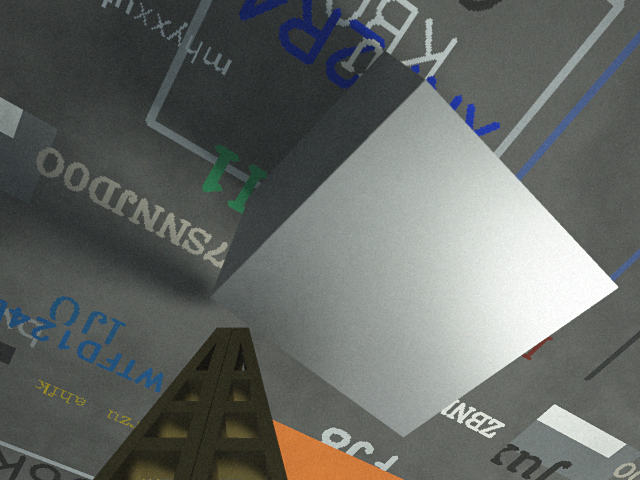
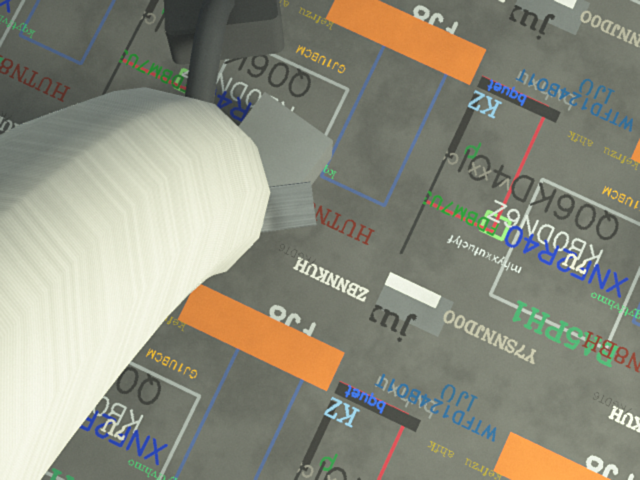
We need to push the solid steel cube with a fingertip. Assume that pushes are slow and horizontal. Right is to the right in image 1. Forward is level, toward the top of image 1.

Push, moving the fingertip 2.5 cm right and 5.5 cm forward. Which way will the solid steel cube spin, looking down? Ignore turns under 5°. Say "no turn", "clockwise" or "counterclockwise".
clockwise
